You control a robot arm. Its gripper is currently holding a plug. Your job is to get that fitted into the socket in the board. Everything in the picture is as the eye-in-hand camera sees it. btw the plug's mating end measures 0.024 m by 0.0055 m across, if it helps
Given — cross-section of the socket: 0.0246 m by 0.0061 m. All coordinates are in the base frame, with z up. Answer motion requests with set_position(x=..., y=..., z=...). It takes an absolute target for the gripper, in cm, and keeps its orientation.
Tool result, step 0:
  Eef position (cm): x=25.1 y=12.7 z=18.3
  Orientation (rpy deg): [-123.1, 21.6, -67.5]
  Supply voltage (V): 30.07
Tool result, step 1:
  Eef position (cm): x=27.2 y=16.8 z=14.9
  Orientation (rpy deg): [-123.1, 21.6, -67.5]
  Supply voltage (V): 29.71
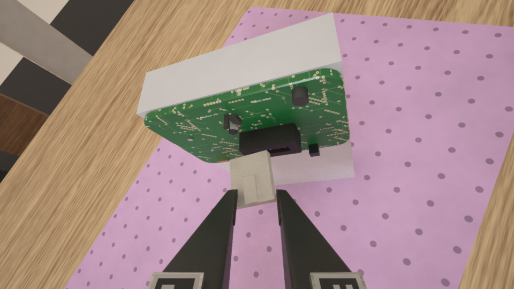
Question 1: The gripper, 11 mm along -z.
set_position(x=27.2, y=16.8, z=13.8)
